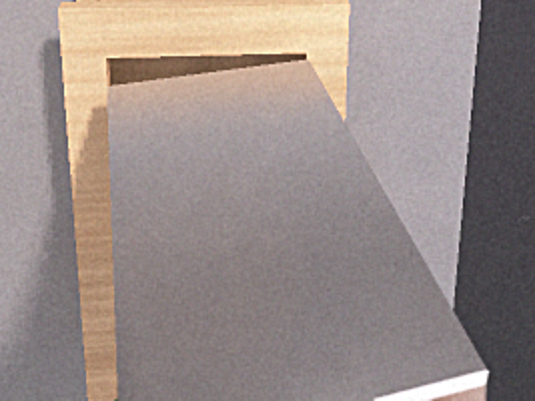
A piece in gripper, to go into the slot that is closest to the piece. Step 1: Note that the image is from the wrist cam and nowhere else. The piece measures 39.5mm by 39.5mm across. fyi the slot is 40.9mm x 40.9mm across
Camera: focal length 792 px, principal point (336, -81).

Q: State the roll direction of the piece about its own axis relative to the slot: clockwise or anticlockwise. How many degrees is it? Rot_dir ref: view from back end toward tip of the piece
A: anticlockwise, 2 deg
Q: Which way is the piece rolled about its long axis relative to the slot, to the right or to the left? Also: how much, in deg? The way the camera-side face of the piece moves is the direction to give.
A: left, 2 deg
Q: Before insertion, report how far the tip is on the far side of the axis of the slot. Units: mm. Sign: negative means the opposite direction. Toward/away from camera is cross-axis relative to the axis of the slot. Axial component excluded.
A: -1.1
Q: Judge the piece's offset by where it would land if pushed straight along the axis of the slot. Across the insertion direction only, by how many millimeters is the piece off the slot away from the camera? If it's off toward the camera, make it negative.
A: -1.1 mm
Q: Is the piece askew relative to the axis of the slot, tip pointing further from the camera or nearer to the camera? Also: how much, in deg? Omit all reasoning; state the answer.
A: further, 1 deg
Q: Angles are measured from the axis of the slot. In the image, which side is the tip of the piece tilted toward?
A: Left
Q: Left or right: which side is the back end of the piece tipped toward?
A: Right
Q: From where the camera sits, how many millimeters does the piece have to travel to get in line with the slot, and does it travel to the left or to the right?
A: 1.4 mm, to the left
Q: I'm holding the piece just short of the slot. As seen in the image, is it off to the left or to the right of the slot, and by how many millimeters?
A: To the right, 1.4 mm
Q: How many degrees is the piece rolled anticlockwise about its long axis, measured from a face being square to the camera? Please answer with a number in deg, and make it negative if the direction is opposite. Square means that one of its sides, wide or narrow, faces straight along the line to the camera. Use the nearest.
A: -10
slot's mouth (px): (209, 142)
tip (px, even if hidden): (215, 158)
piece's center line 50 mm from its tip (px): (263, 346)
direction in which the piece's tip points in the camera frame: [-0.28, -0.27, 0.92]
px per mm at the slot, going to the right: 4.7
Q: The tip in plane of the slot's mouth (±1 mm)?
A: no
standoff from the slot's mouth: 7.4 mm
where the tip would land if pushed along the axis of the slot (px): (216, 137)
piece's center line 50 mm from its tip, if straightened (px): (205, 358)
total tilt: 10 deg
